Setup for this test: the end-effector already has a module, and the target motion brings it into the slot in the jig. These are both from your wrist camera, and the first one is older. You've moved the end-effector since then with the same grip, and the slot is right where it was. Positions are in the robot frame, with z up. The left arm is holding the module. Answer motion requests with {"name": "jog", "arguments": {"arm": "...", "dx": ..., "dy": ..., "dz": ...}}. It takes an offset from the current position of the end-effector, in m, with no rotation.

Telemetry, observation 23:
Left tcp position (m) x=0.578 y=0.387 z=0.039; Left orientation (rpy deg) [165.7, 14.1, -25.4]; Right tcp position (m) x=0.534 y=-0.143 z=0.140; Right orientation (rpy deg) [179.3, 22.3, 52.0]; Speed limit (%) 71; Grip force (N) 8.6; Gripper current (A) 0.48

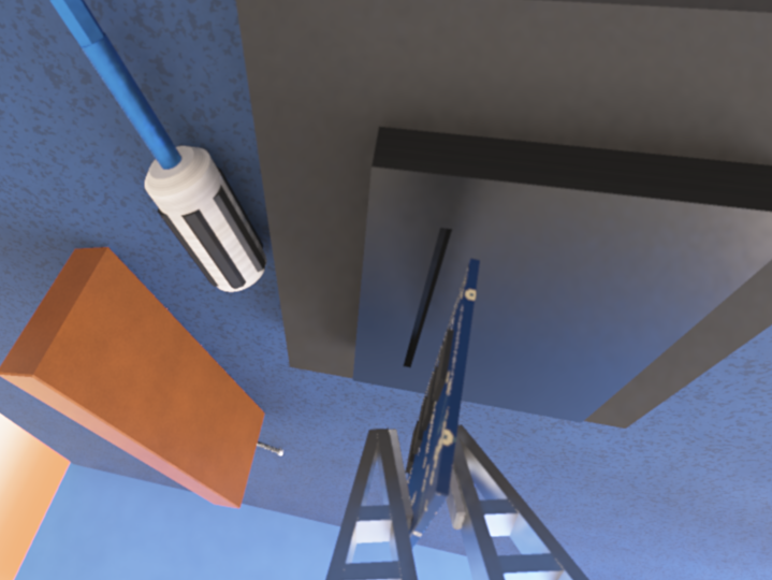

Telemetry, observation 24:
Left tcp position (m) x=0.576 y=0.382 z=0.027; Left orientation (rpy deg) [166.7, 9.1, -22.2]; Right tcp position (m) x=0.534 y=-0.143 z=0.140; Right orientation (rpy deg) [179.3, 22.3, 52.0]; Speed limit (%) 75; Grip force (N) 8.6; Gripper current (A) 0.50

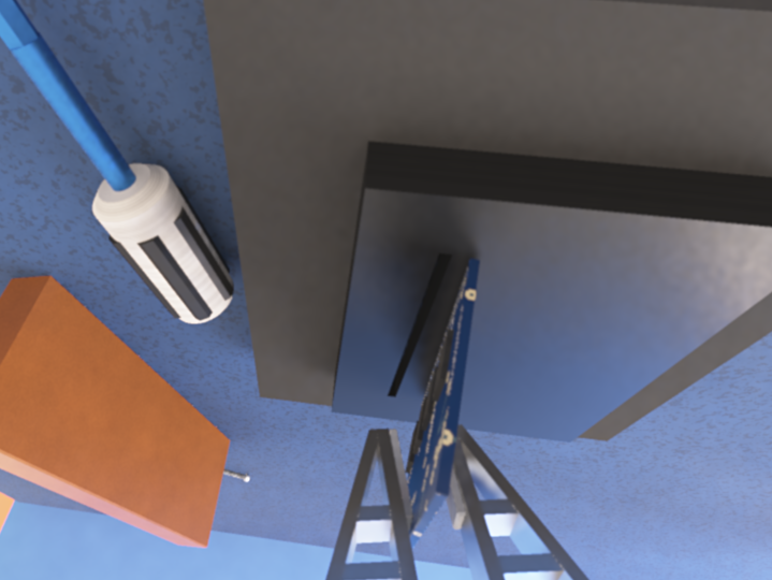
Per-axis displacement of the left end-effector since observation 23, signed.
x=-0.002 y=-0.005 z=-0.012
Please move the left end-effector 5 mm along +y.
{"name": "jog", "arguments": {"arm": "left", "dx": 0.000, "dy": 0.005, "dz": 0.000}}
